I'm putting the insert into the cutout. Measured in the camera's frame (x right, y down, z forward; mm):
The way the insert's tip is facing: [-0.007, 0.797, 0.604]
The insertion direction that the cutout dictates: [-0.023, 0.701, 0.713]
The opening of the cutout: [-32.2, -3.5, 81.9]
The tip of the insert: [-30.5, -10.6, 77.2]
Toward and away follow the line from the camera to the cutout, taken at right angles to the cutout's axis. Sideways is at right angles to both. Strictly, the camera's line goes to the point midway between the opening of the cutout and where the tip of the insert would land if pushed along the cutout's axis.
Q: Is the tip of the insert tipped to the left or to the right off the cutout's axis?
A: Left
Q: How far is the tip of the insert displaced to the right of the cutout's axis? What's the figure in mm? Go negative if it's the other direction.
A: +2.1
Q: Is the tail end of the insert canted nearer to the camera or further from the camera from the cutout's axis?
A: Further
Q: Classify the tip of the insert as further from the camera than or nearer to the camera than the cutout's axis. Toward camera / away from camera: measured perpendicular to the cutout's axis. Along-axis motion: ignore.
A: Further
